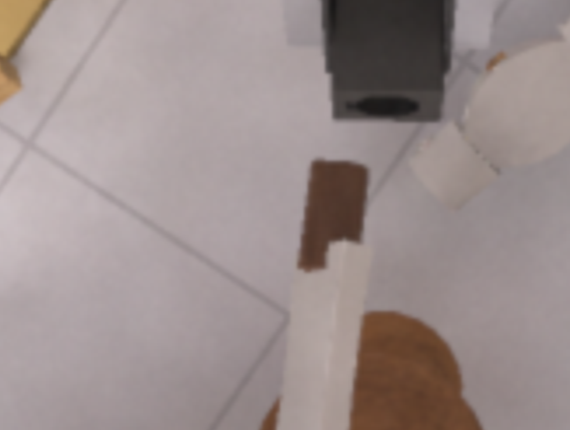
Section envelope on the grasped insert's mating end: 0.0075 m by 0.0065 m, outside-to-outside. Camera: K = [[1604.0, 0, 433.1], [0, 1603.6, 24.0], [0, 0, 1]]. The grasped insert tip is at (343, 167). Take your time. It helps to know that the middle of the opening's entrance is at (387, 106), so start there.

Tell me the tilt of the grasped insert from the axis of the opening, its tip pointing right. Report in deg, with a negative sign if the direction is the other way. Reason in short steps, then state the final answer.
Tip at (343, 167)
30 mm back along its center line: (313, 413)
If it were straight, that would be at (338, 414)
The difference has a component of 24.5 px left
At about 8.59 px/mm, that's 24.5 / 8.59 = 2.9 mm
Its tail end leans asin(2.9 / 30) = 6° that way, so its tip points right
=> +6
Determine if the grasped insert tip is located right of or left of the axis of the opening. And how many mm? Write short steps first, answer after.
Tip at (343, 167), opening at (387, 106)
Gap along the axis ≈ 1.2 mm
Pushed straight in, it lands at (344, 158)
Its miss has a component of 42.1 px left
Scale that way ≈ 8.46 px/mm
Offset = 42.1 / 8.46 = 5.0 mm
=> left, 5.0 mm
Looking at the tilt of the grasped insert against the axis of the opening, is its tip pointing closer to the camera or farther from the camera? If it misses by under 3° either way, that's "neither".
neither
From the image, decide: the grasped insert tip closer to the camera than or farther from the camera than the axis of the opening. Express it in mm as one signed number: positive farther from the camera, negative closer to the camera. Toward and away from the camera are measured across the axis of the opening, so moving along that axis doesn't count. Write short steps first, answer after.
Tip at (343, 167), opening at (387, 106)
Gap along the axis ≈ 1.2 mm
Pushed straight in, it lands at (344, 158)
Its miss has a component of 52.2 px farther from the camera
Scale that way ≈ 2.66 px/mm
Offset = 52.2 / 2.66 = 19.6 mm
=> +19.6
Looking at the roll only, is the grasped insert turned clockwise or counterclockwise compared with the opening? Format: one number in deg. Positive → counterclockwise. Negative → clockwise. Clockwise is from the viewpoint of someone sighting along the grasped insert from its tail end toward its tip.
-34
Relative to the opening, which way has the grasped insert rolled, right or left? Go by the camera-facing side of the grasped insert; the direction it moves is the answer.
right
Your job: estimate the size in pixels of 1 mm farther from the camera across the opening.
2.9
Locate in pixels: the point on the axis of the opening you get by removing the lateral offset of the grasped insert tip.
(387, 116)
